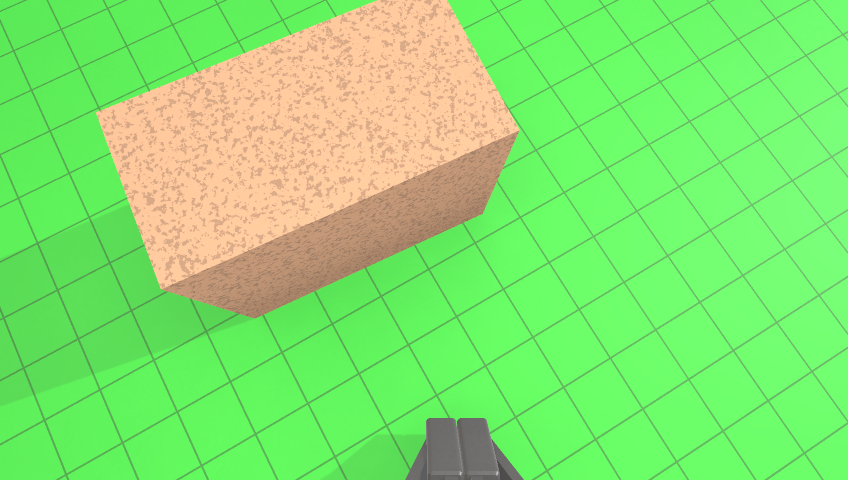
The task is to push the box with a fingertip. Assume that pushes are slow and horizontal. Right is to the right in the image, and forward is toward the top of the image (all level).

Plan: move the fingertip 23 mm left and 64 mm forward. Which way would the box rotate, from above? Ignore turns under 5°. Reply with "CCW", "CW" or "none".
CCW
